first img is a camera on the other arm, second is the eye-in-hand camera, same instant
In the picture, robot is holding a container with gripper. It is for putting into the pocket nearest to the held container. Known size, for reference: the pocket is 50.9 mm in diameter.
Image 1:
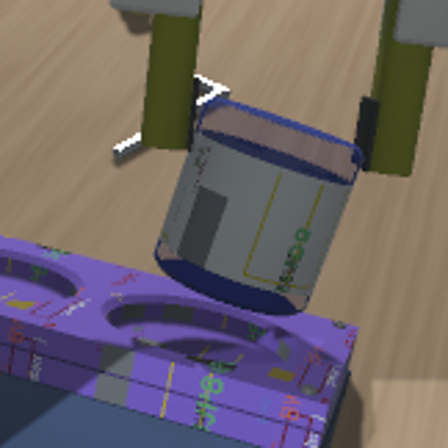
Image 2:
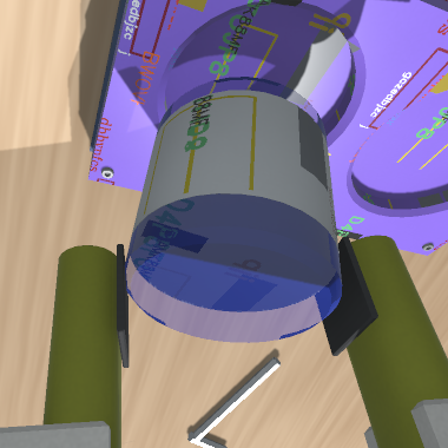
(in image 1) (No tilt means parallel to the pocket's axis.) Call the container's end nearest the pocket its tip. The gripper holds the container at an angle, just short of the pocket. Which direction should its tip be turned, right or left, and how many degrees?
Right, 8 degrees

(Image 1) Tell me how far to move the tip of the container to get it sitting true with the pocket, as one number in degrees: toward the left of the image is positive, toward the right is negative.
-8°

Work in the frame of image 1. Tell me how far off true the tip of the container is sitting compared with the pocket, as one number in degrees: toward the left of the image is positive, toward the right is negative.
8°

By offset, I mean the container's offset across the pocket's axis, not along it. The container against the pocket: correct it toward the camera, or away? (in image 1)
toward the camera

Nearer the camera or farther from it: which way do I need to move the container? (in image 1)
Nearer the camera.

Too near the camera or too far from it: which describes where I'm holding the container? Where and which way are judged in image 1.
Too far from it.

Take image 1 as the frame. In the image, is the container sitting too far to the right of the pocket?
Yes

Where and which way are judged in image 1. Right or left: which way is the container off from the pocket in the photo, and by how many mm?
Right, 4.9 mm

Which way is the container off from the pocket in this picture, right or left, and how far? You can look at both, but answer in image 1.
Right, 4.9 mm
